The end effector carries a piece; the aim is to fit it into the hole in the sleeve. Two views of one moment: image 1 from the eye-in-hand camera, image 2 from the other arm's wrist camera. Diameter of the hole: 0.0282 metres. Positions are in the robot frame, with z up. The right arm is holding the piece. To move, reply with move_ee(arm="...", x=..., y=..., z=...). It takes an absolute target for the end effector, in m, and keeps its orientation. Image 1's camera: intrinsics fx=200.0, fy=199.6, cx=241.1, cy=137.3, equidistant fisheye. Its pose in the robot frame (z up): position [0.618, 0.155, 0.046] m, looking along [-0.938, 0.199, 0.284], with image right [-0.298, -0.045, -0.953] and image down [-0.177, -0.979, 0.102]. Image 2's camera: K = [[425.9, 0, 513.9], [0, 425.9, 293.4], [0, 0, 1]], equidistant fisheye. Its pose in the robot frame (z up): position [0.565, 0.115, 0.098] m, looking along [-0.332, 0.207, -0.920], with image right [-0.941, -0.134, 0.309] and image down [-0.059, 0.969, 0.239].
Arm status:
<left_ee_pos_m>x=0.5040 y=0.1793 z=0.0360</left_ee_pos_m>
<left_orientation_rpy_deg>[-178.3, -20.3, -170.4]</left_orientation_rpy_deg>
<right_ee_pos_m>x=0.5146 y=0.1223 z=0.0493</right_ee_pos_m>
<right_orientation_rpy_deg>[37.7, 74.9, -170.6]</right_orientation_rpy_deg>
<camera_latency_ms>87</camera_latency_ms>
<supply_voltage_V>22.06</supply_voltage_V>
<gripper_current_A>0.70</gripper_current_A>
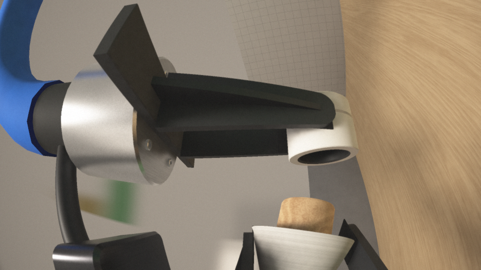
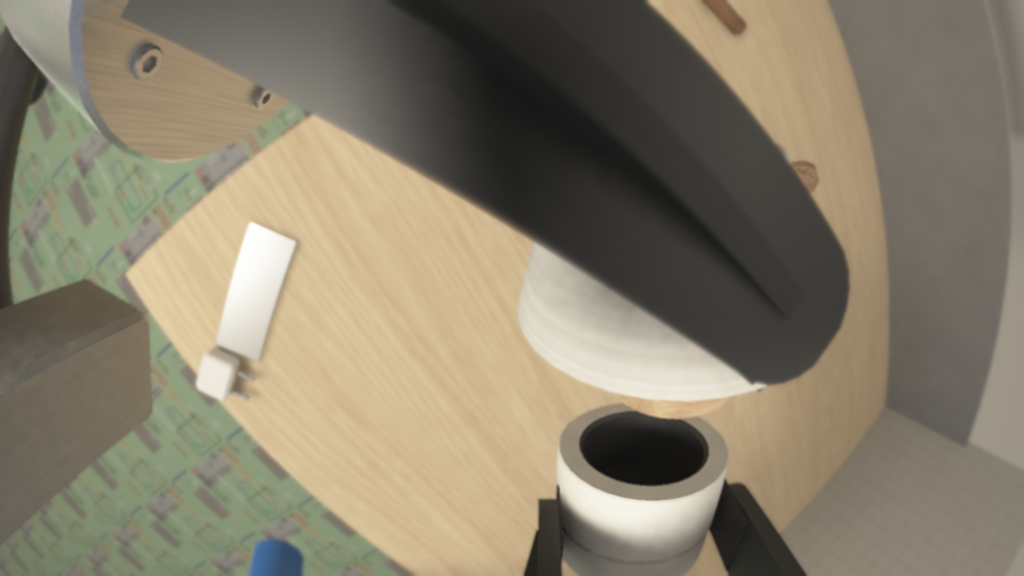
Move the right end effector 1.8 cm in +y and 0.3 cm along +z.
move_ee(arm="right", x=0.5146, y=0.1403, z=0.0523)
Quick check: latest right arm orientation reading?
[37.7, 74.9, -170.6]
